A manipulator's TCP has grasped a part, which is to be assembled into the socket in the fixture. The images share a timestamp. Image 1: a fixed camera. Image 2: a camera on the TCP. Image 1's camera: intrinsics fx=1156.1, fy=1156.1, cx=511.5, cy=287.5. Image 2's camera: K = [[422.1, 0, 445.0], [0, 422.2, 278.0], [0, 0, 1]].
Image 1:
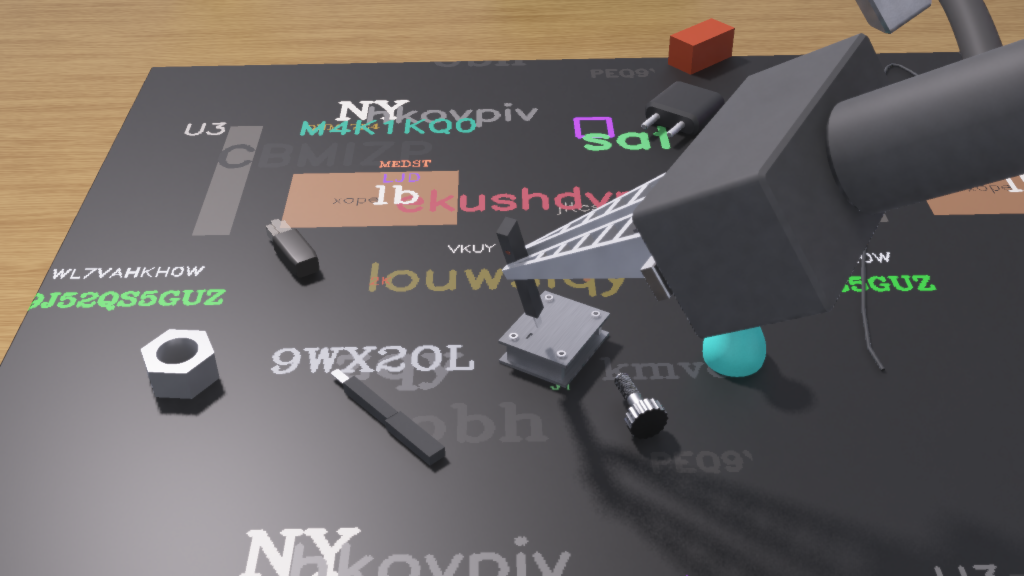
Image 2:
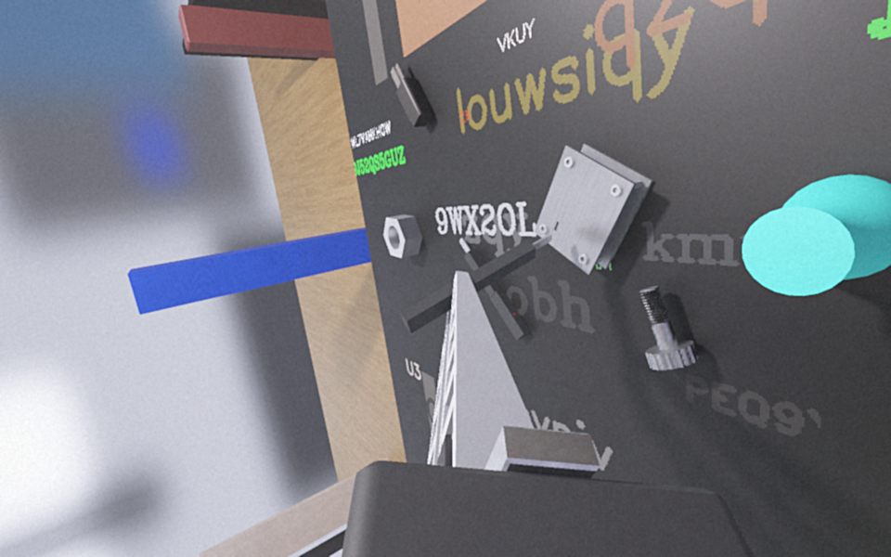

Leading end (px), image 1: [539, 325]
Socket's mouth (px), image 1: [529, 336]
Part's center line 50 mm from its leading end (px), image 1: [520, 266]
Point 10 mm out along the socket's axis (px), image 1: [529, 320]
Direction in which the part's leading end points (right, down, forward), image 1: [0.20, 0.56, 0.80]
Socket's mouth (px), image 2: [556, 226]
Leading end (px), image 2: [551, 236]
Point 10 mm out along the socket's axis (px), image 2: [542, 229]
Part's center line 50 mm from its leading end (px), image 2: [465, 287]
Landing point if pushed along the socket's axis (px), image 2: [565, 233]
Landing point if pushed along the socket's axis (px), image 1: [539, 340]

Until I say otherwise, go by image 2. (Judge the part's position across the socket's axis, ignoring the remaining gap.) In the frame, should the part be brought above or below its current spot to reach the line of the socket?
Above

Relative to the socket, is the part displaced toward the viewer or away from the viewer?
Toward the viewer

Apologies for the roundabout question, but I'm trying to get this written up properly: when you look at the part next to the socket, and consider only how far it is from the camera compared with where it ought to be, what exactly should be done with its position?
Move it farther from the camera

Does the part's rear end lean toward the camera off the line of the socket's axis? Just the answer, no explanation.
No

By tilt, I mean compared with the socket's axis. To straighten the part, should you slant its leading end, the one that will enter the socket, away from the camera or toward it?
away

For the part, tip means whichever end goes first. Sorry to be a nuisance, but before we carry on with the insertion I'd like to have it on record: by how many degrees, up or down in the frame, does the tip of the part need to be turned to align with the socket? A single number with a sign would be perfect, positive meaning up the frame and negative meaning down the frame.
-15°

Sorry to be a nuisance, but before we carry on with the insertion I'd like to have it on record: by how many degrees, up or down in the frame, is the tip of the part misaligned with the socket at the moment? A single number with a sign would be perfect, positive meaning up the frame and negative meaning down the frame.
+15°

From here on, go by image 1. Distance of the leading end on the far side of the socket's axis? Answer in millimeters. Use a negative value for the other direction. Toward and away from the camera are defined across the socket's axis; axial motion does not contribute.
-3.3

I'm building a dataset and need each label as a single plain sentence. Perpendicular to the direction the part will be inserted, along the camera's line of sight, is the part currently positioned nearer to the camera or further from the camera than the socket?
It is positioned nearer to the camera.

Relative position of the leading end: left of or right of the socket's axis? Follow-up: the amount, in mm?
Right, 5.1 mm

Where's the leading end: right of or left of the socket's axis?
Right
